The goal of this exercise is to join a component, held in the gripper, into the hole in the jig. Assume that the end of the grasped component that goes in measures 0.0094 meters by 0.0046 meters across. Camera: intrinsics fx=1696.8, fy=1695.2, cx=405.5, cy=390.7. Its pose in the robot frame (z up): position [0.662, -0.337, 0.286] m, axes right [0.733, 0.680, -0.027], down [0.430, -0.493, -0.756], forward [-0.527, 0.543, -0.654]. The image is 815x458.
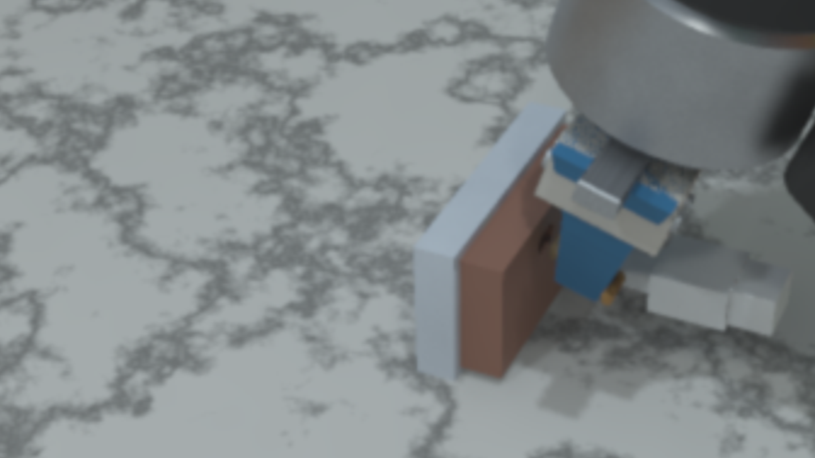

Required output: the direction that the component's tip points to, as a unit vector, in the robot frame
[-0.96, -0.29, 0.00]

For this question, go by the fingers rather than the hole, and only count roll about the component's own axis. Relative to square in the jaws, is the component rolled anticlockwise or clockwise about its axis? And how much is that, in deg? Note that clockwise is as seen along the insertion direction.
Unclear from this view: somewhere between 14.0 deg clockwise and 17.0 deg anticlockwise. I'd look again from closer, or from another side.

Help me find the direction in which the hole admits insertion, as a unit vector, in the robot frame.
[-0.96, -0.29, 0.00]

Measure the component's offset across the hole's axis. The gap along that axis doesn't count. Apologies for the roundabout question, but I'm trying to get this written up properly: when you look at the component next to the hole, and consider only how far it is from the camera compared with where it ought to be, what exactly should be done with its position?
Move it closer to the camera

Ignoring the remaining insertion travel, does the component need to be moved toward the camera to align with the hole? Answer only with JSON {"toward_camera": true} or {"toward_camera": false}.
{"toward_camera": true}

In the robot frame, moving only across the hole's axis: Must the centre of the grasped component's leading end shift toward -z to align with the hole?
No

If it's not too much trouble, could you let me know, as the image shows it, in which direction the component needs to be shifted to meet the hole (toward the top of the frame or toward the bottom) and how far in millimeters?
Toward the top of the frame, 1 mm

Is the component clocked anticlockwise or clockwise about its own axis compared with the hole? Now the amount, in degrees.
Can't tell exactly from this view: somewhere between 25.0 deg clockwise and 7.0 deg anticlockwise. I'd look again from closer, or from another side.

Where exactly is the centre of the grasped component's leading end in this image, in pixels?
x=555, y=245

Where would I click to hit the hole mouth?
x=546, y=238

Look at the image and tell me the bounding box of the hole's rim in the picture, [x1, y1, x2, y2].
[539, 224, 553, 252]

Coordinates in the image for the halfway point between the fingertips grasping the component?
x=590, y=268

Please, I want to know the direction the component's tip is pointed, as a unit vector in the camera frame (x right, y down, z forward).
[-0.90, -0.27, 0.34]

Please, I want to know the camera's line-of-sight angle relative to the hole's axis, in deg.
73.0 deg

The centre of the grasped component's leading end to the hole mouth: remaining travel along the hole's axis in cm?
0.2 cm

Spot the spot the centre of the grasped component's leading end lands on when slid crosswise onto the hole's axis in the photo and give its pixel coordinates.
x=551, y=239

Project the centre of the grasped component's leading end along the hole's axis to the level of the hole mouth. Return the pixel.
x=550, y=244

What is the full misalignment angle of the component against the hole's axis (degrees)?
0.0 deg
